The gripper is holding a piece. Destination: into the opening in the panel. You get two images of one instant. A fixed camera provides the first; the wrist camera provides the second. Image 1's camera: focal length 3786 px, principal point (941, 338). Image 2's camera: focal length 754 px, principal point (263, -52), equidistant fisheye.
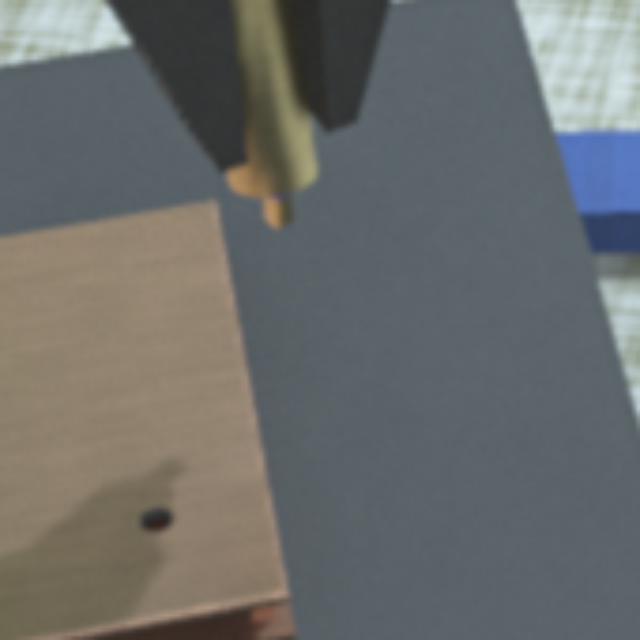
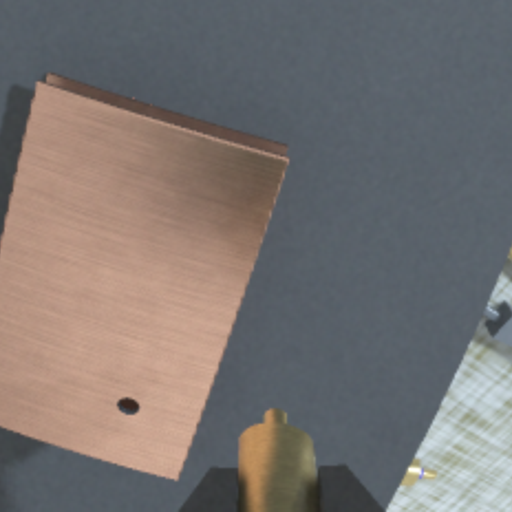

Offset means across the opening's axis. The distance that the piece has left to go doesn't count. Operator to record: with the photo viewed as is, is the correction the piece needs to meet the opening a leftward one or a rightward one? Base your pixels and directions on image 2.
Leftward

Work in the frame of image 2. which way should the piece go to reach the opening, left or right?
left

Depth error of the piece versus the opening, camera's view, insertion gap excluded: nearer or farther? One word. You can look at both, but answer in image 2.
nearer
